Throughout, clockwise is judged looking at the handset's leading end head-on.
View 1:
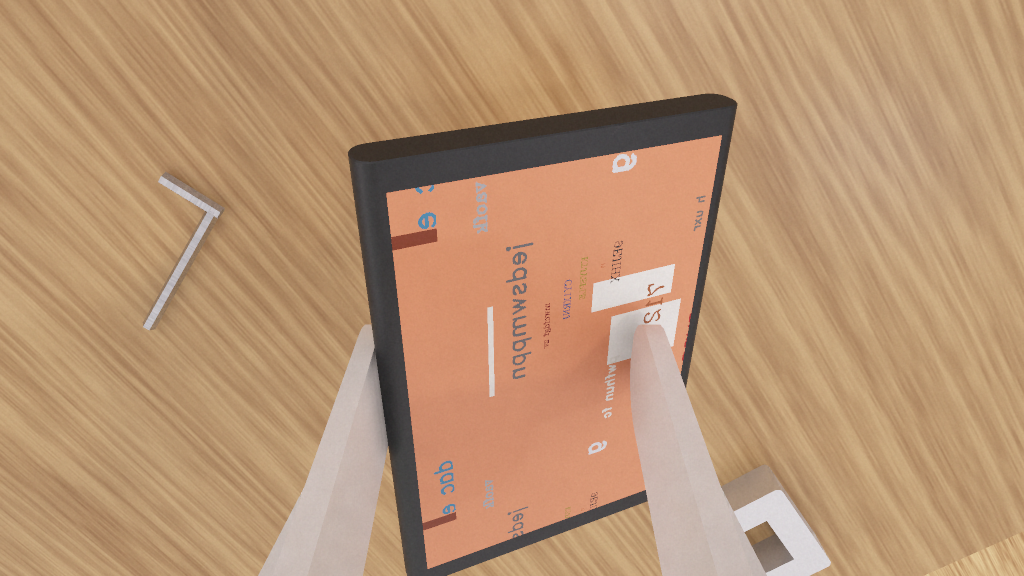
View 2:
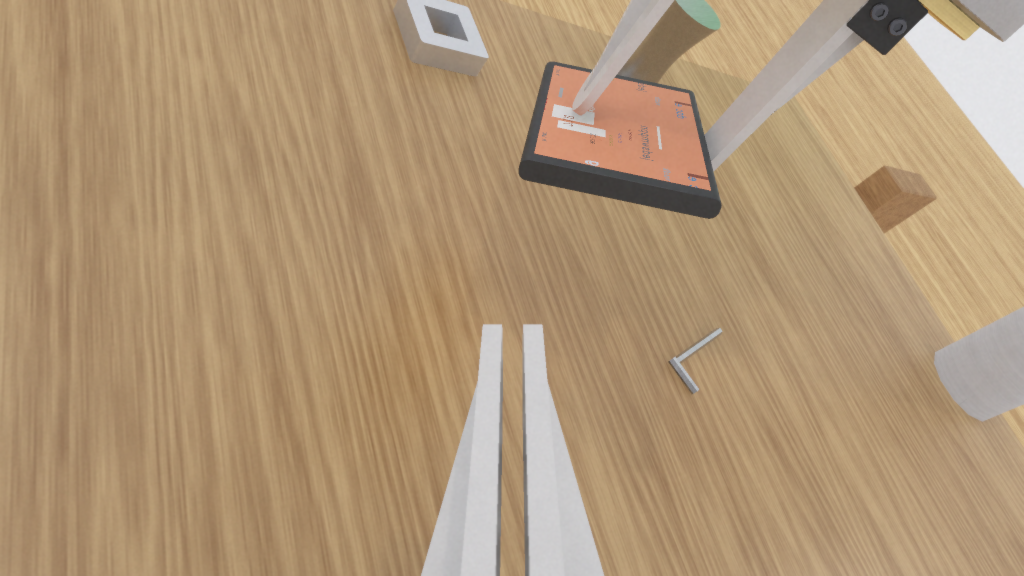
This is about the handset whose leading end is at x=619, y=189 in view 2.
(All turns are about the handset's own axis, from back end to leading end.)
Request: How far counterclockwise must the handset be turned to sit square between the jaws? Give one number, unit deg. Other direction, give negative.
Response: -23
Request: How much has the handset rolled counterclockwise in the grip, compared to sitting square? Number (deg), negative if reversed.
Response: 23
